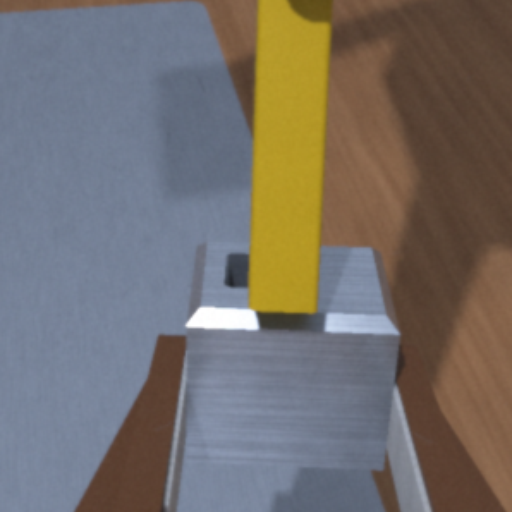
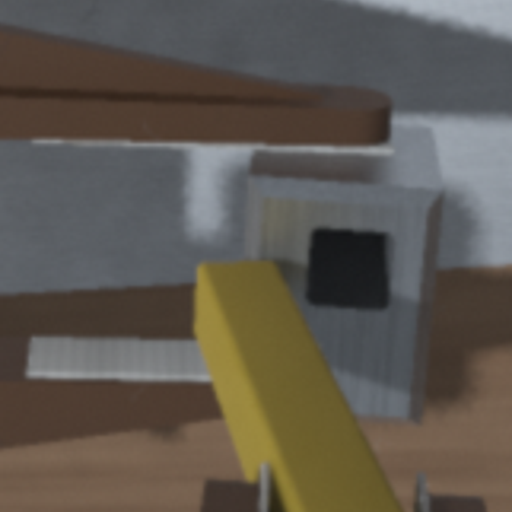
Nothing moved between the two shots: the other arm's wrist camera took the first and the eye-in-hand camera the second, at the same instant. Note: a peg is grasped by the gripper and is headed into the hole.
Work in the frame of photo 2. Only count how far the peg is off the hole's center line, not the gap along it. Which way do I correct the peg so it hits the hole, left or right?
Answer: right
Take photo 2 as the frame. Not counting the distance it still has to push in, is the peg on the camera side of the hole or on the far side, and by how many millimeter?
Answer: On the far side, 3.0 mm.
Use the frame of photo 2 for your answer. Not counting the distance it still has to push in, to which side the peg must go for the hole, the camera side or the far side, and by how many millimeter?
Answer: To the camera side, 3.0 mm.
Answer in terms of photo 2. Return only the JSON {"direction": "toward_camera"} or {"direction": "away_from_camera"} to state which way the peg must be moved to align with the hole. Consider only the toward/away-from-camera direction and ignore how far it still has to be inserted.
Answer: {"direction": "toward_camera"}
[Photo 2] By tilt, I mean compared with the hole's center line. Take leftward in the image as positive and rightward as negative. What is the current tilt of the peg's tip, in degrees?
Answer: 13°
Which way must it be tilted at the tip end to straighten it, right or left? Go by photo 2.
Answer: right
